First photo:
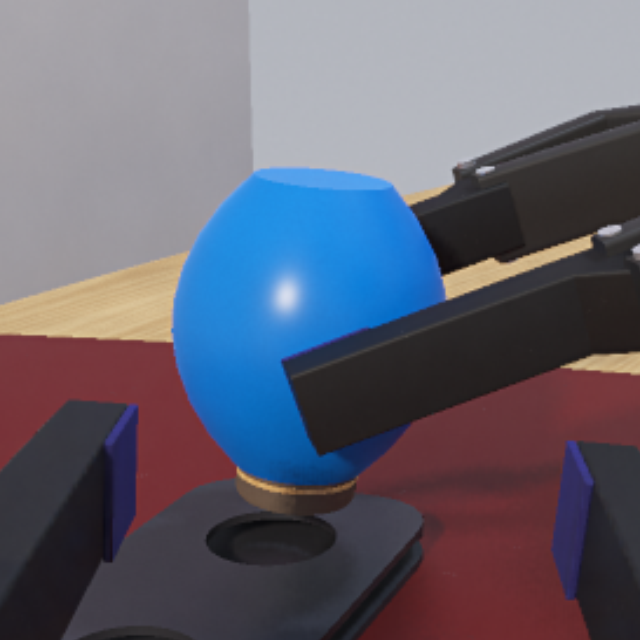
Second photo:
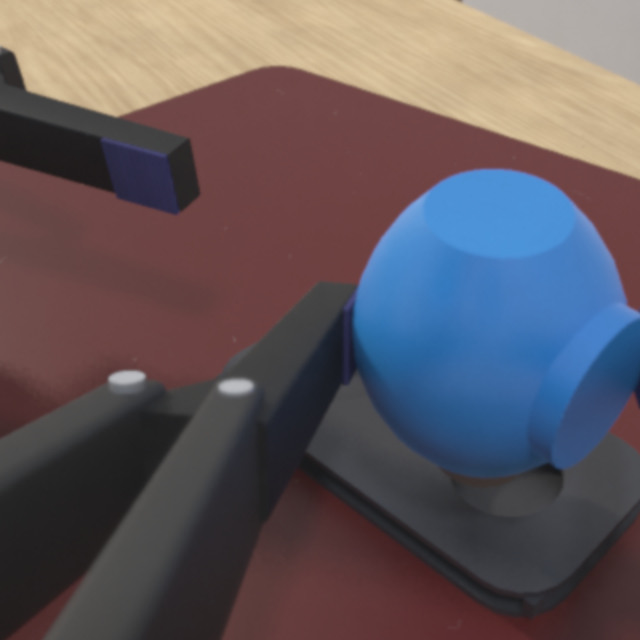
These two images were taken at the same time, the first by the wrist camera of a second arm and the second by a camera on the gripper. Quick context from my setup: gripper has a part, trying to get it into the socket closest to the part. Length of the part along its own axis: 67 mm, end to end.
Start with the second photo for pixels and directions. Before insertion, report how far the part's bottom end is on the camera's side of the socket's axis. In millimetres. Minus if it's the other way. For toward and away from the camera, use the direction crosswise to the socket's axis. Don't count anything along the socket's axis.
+4.7

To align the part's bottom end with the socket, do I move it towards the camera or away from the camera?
Away

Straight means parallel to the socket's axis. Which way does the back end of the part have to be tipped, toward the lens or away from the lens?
Away from the lens
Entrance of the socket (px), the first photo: (271, 536)
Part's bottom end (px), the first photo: (295, 492)
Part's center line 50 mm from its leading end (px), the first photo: (315, 260)
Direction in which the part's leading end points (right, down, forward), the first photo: [-0.10, 0.92, 0.39]
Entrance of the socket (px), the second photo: (507, 471)
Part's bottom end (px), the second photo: (482, 446)
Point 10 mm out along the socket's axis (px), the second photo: (510, 443)
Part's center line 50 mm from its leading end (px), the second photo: (494, 283)
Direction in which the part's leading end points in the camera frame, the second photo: [-0.07, 0.71, 0.70]
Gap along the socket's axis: 12.8 mm
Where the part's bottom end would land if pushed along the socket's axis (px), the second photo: (479, 482)
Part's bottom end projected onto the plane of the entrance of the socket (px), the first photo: (296, 547)

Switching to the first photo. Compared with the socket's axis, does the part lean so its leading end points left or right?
Left

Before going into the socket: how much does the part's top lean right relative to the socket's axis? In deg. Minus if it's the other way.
+6
